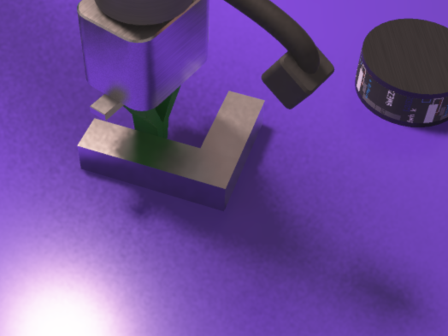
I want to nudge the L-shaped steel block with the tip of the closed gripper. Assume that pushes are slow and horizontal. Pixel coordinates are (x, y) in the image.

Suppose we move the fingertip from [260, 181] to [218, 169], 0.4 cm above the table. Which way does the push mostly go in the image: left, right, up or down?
left

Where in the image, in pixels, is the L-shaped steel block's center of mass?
[185, 153]

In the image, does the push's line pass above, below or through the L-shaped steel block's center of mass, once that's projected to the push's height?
Through it

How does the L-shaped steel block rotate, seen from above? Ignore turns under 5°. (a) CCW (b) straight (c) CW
b
